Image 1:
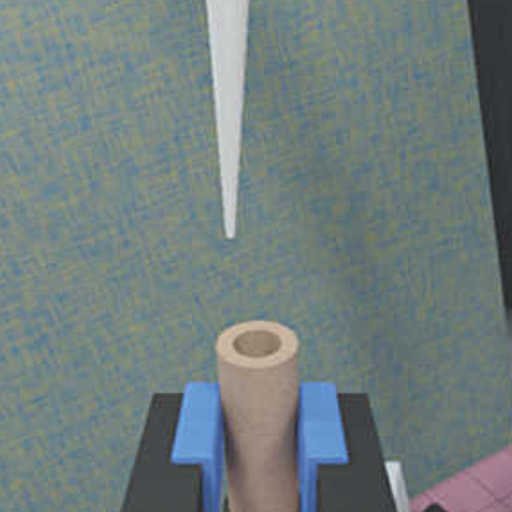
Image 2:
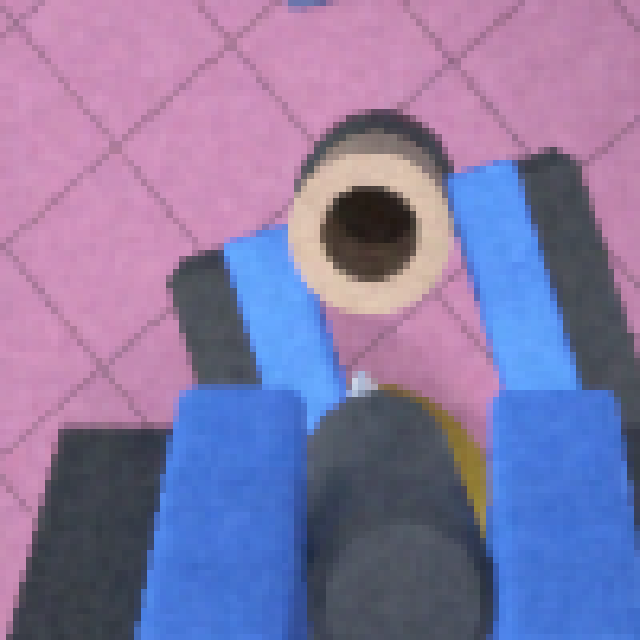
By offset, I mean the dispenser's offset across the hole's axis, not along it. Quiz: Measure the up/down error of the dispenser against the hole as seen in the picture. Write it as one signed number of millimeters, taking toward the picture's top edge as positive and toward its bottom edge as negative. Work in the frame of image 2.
-10 mm
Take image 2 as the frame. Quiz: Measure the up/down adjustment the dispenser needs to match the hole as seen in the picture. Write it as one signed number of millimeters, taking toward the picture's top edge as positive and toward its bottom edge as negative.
+10 mm
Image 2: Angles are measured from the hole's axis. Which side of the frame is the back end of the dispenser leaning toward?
Right
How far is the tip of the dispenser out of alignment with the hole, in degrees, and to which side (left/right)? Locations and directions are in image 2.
3 degrees, left
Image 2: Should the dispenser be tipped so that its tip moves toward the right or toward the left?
Its tip should move toward the right.
